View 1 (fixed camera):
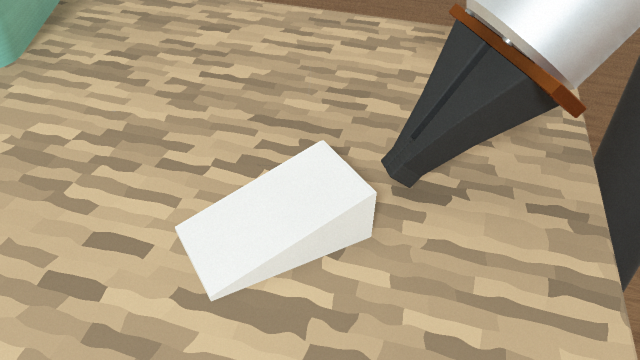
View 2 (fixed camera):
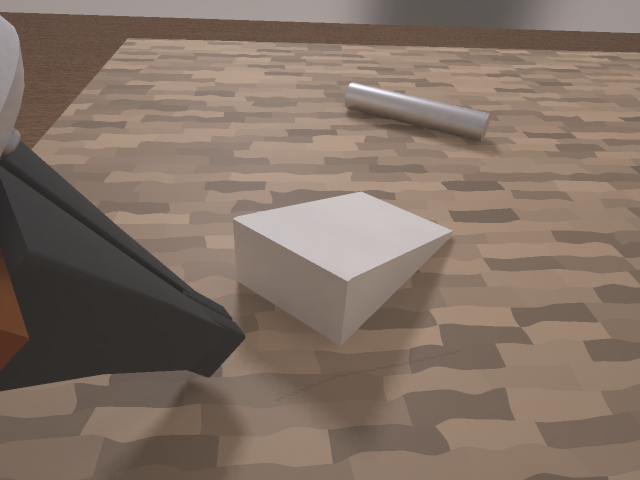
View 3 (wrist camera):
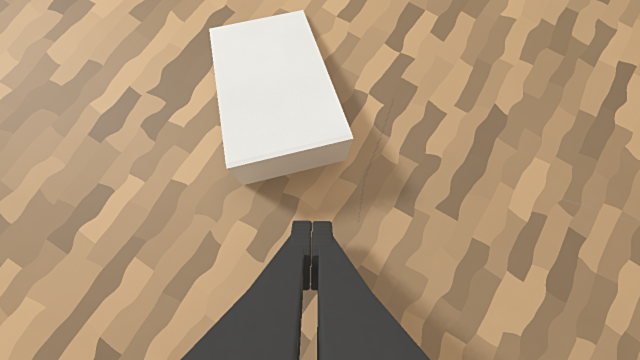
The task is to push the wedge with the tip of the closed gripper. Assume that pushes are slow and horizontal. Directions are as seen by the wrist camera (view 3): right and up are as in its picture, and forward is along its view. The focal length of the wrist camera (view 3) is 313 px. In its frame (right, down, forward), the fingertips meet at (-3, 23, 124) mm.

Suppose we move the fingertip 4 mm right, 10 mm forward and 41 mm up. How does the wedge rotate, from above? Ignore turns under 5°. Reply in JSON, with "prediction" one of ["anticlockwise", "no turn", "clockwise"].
{"prediction": "anticlockwise"}

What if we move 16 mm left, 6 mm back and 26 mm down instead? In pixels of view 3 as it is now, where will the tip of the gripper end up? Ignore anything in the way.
(267, 309)

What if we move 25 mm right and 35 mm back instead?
(395, 260)
